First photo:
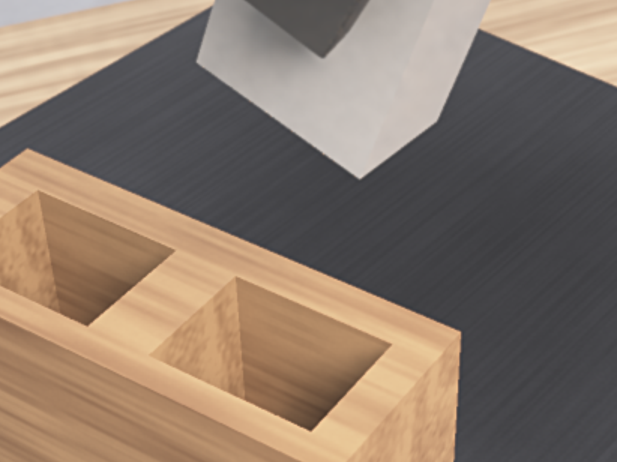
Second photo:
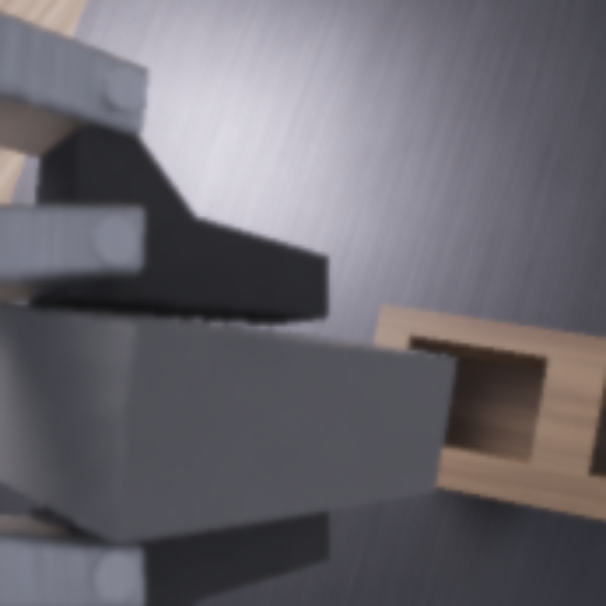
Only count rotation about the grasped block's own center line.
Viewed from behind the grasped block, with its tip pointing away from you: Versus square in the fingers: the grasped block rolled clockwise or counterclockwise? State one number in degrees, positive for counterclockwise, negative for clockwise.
-10
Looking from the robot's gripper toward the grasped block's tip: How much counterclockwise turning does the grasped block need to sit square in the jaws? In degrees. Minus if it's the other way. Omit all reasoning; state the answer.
10
